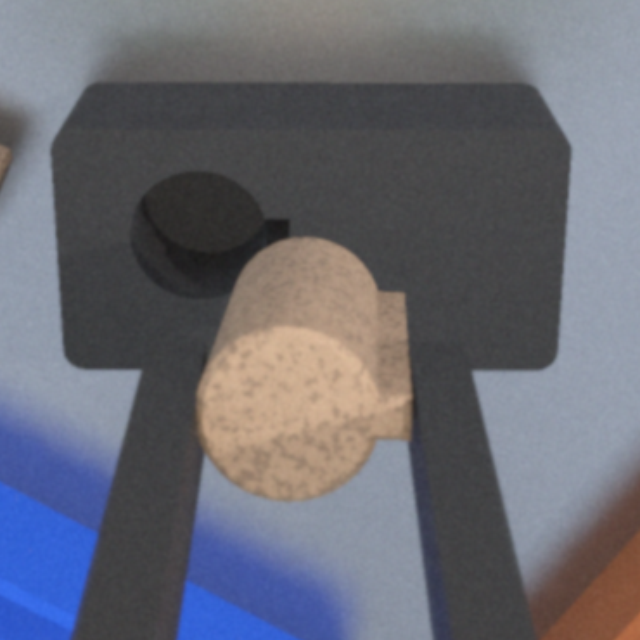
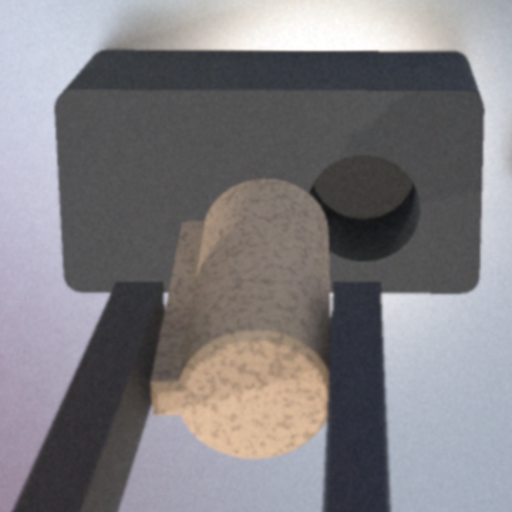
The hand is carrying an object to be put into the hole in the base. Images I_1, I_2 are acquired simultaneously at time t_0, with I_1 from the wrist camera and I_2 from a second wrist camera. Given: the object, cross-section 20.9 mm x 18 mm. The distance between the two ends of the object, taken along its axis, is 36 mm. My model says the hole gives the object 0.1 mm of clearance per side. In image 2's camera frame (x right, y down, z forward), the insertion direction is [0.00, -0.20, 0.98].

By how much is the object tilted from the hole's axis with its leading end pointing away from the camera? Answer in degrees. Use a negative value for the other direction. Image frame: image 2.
-7
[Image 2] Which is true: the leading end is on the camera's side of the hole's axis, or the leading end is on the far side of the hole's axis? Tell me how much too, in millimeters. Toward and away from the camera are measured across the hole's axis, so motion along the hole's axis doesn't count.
2.0 mm to the camera's side
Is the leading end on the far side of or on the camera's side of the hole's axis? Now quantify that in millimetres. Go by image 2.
2.0 mm to the camera's side
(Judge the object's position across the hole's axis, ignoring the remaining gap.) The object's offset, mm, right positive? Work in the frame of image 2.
-14.5 mm
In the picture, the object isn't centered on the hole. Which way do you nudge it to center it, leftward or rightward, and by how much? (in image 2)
Rightward, 14.5 mm
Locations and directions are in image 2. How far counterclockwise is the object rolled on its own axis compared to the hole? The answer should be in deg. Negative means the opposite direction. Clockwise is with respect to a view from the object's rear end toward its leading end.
0
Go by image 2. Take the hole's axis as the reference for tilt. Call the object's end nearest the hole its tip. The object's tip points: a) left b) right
a
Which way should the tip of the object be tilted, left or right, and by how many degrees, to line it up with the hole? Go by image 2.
Right, 3 degrees
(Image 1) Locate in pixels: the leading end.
(306, 307)
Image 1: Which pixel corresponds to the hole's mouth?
(198, 236)
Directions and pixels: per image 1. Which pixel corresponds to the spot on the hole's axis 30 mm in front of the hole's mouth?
(176, 335)
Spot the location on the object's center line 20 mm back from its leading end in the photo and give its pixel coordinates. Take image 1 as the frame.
(296, 362)
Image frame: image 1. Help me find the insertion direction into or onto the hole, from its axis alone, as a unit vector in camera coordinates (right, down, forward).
[0.00, -0.33, 0.95]
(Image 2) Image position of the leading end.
(266, 230)
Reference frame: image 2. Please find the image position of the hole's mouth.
(363, 208)
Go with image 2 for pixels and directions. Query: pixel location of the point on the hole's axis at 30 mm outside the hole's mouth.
(364, 301)
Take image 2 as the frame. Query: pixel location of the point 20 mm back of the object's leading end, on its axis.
(260, 315)
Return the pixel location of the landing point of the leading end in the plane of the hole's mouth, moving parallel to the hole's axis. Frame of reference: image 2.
(273, 189)
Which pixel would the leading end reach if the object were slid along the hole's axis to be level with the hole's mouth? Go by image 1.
(306, 259)
